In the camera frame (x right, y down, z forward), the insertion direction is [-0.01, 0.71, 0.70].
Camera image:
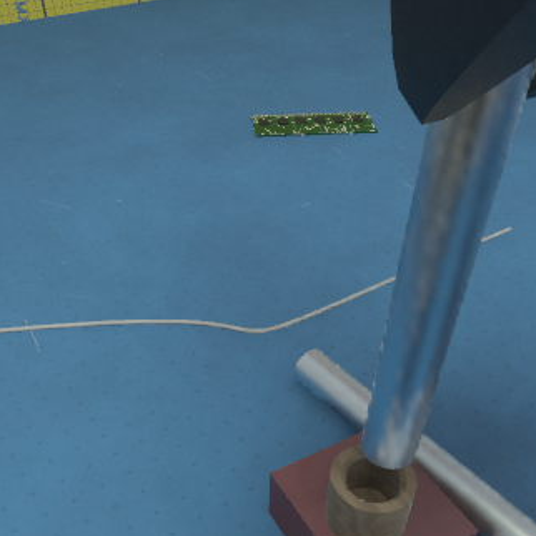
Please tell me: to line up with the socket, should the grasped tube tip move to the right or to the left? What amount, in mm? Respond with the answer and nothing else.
2.2 mm left

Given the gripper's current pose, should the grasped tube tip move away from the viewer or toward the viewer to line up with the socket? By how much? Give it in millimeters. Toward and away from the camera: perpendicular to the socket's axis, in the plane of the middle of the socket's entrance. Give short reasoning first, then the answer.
Tip at (388, 447), socket at (373, 476)
Gap along the axis ≈ 7.3 mm
Pushed straight in, it lands at (384, 463)
Its miss has a component of 15.3 px away from the viewer
Scale that way ≈ 2.69 px/mm
Offset = 15.3 / 2.69 = 5.7 mm
Answer: 5.7 mm toward

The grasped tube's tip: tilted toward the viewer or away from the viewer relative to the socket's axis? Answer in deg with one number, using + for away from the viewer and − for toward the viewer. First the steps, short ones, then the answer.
If it were straight, the grasped tube would be seen about 41° from end-on
It's seen about 43° from end-on
Its tail end leans 43 - 41 = 2° away from the viewer, so its tip points toward the viewer
Answer: -2

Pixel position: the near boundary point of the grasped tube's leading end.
(383, 467)

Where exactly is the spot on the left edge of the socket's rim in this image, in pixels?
(346, 469)

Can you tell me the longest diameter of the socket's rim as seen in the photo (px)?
57

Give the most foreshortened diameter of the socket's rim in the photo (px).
44

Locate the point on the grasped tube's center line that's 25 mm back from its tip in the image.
(404, 382)

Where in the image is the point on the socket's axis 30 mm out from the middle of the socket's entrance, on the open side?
(389, 404)

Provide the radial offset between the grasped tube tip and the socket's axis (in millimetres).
6.1
